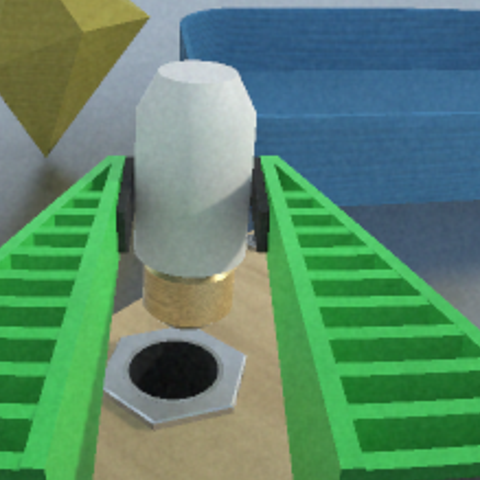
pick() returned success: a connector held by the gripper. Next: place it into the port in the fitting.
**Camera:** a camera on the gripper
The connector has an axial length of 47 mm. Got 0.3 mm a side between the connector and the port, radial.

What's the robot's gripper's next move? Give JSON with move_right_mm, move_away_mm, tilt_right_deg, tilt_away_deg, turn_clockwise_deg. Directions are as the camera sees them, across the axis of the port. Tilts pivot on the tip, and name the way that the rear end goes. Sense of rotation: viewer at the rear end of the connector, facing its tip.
{"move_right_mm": -2.7, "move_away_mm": -4.2, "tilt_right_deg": -2, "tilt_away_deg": -3, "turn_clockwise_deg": 0}

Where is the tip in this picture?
[187, 312]

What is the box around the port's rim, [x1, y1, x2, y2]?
[128, 341, 218, 399]

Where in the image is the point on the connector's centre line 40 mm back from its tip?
[196, 112]

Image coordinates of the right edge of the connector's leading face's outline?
[217, 312]

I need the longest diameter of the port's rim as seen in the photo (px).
90 px

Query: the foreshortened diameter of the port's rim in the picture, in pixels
59 px

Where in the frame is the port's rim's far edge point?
[173, 340]

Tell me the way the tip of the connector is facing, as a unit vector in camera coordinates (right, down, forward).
[-0.04, 0.90, 0.43]

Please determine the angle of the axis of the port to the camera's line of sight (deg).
48.8 degrees

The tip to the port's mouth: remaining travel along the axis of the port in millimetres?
10.7 mm

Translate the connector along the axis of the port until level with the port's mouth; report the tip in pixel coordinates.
[187, 355]
